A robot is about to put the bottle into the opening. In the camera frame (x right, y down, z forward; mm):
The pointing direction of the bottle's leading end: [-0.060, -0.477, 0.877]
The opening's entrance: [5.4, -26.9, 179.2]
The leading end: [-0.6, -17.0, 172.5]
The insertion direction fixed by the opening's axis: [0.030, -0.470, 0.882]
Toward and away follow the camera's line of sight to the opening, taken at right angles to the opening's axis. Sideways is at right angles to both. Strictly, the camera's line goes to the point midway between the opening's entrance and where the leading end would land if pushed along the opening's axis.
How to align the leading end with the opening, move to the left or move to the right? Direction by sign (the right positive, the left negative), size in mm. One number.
5.4
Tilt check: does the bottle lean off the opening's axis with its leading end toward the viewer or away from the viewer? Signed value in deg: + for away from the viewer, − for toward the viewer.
0
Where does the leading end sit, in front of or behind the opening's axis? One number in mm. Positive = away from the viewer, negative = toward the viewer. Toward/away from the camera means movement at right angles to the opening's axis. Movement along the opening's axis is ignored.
5.9
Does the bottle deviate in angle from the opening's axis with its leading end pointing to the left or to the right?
left
